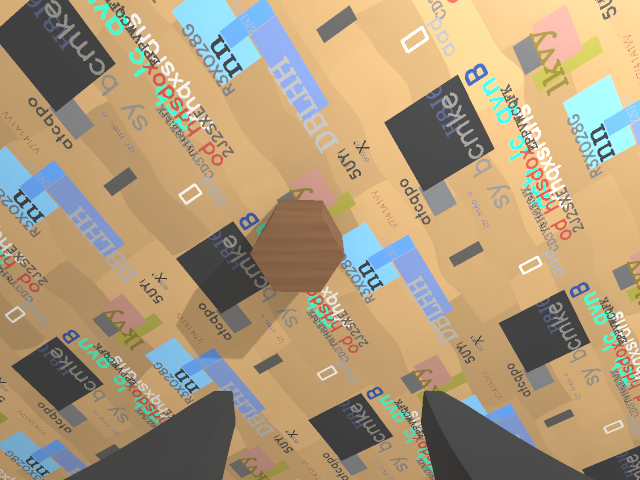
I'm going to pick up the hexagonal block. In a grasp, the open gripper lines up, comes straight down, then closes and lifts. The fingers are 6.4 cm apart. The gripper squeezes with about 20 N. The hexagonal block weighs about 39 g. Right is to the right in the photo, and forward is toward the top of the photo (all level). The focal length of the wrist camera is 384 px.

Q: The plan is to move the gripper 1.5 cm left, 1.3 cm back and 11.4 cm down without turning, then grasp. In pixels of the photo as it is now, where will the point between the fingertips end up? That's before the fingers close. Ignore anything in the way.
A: (302, 290)

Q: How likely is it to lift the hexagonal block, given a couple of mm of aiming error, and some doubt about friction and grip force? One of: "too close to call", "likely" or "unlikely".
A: unlikely

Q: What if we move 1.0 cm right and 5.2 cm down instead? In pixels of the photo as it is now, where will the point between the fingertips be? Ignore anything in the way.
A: (348, 325)

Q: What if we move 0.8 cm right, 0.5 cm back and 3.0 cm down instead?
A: (345, 364)

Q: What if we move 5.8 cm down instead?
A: (327, 318)

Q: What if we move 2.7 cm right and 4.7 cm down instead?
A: (385, 332)
